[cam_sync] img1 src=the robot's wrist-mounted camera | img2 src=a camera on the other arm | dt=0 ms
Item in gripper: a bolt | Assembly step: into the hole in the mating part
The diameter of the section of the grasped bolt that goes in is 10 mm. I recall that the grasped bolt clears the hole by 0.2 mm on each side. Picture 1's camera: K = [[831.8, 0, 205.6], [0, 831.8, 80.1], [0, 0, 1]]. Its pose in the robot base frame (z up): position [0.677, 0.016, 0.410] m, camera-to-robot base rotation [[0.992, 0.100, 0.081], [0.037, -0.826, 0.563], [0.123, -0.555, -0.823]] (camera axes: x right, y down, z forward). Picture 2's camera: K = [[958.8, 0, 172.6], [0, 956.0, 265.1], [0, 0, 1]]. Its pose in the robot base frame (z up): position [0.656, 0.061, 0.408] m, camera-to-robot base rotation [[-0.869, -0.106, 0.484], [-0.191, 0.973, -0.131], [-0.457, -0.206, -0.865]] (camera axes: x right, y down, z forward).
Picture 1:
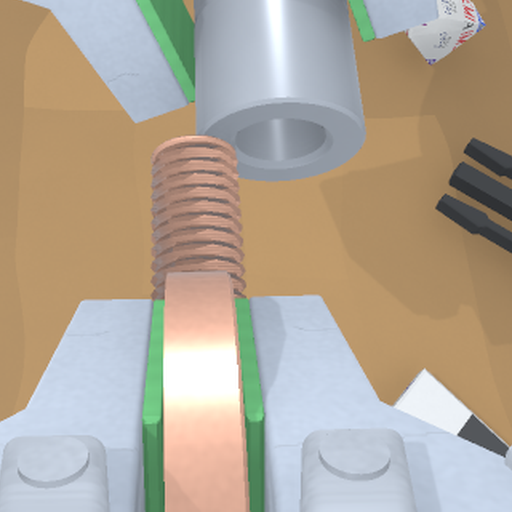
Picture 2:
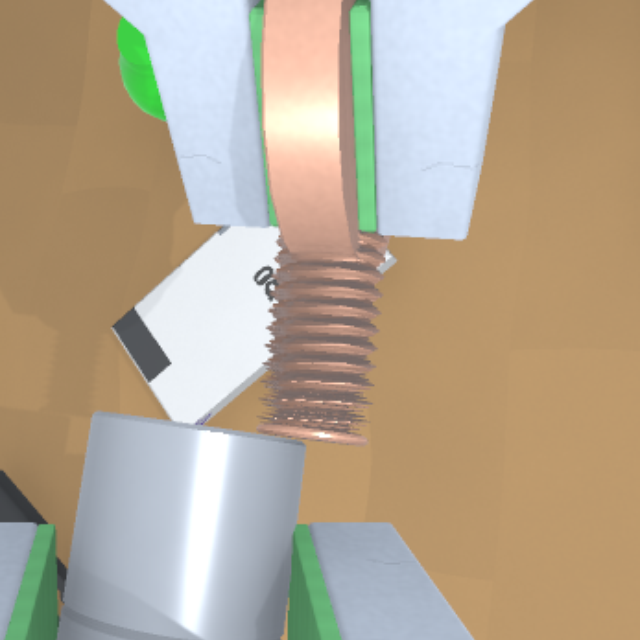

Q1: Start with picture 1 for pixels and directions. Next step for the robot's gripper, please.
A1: Shift the bolt 9.9 mm to the right and 0.9 mm nearer to the camera. Then push it straight in.
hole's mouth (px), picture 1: (281, 145)
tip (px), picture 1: (194, 154)
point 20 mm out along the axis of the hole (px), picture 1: (295, 321)
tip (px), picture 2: (311, 439)
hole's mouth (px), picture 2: (199, 426)
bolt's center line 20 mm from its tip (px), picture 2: (333, 216)
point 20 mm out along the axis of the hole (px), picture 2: (229, 209)
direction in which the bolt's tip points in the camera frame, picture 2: [-0.13, 0.98, -0.18]
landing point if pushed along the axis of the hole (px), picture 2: (310, 442)
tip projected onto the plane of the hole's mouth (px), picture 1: (194, 152)
